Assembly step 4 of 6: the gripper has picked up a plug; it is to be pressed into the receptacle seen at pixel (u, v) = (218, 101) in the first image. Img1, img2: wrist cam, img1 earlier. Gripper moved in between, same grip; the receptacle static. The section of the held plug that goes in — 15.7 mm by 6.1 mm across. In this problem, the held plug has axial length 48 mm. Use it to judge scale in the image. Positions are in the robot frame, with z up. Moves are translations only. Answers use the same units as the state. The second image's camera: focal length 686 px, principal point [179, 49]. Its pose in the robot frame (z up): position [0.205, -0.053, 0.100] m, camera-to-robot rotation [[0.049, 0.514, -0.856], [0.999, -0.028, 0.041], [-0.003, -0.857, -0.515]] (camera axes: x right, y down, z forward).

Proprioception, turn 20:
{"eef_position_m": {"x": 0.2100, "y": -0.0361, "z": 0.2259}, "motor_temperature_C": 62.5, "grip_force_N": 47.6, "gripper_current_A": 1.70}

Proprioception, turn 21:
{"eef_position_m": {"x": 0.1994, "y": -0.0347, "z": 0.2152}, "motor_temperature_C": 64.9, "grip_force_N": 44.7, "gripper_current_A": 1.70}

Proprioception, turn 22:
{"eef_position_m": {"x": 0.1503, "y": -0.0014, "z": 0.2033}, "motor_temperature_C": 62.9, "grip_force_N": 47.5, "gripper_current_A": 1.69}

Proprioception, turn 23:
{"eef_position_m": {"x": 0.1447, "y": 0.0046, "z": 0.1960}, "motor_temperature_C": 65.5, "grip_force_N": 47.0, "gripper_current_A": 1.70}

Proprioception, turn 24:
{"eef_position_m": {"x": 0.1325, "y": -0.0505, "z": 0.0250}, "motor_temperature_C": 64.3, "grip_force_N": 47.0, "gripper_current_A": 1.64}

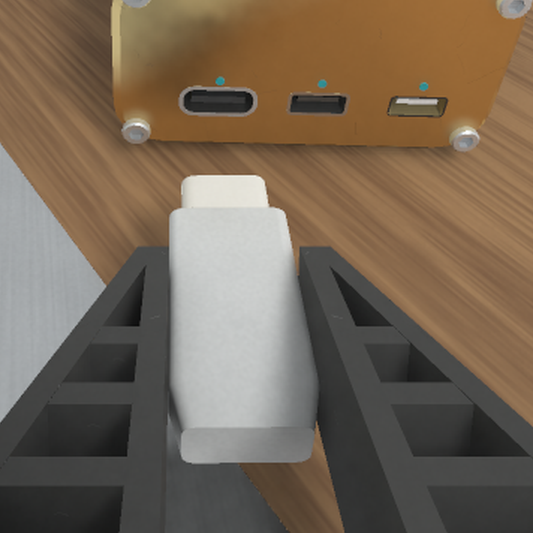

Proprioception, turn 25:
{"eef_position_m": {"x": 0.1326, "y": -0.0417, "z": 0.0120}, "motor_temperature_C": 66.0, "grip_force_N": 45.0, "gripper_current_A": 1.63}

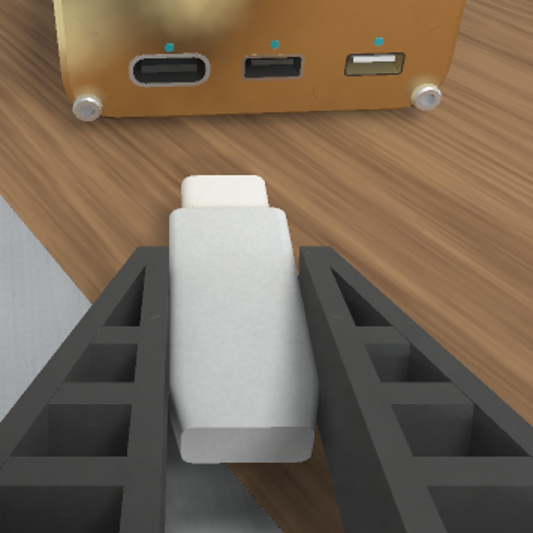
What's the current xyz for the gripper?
{"x": 0.1326, "y": -0.0417, "z": 0.0120}
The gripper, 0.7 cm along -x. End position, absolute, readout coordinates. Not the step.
{"x": 0.1256, "y": -0.0417, "z": 0.0120}
